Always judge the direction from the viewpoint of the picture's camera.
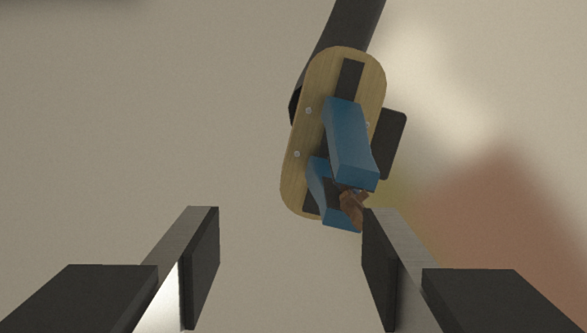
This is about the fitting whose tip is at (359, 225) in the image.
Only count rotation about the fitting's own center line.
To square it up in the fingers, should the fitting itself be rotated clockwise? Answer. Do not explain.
No

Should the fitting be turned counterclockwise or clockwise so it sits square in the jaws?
Counterclockwise
